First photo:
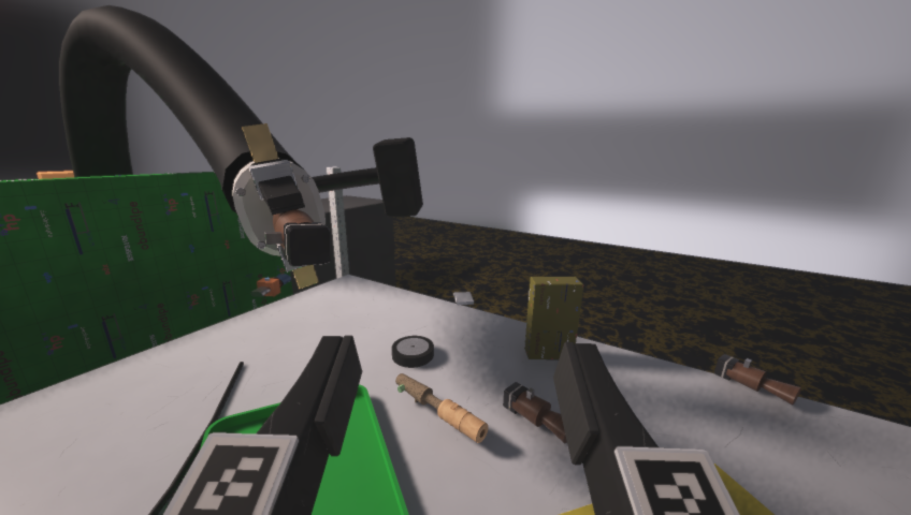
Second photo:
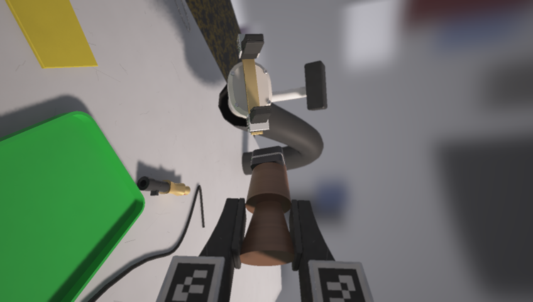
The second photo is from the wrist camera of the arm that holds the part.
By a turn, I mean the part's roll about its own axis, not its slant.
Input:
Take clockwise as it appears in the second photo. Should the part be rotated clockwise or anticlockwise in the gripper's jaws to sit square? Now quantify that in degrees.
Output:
15° clockwise
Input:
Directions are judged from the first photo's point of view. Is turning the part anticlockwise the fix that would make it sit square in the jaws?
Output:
yes
